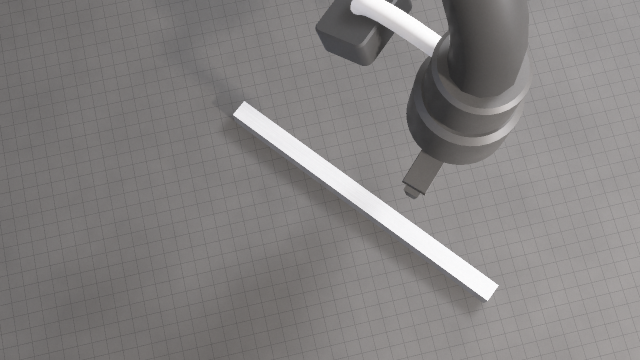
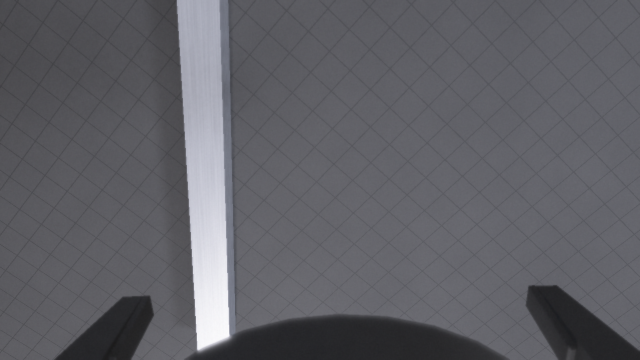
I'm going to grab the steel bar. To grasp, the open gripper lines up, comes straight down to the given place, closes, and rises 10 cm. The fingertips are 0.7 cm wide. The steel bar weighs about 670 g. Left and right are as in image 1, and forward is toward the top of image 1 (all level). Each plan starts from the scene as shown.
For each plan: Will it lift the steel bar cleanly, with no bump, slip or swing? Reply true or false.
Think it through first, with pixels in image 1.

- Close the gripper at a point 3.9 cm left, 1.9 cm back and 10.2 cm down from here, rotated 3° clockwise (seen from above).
Open fingertips: (355, 237) and (416, 149)
Their height above the table: 1.2 cm
Way in: clear.
The fingers overlap it by 0.6 cm from their tips.
Width at the pads: 1.7 cm
Once gripped, the pads press on it head-on.
Weight: about 670 g
Center of mass: (361, 200), 1.5 cm horizontally from the middle of where it's gripped
The pads can hold that.
Answer: true

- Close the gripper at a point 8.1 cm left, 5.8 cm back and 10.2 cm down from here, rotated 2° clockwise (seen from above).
Open fingertips: (307, 281) and (370, 190)
Their height above the table: 1.2 cm
Way in: clear.
The fingers overlap it by 0.7 cm from their tips.
Width at the pads: 1.6 cm
Once gripped, the pads press on it head-on.
Weight: about 670 g
Center of mass: (361, 200), 0.2 cm horizontally from the middle of where it's gripped
The pads can hold that.
Answer: true
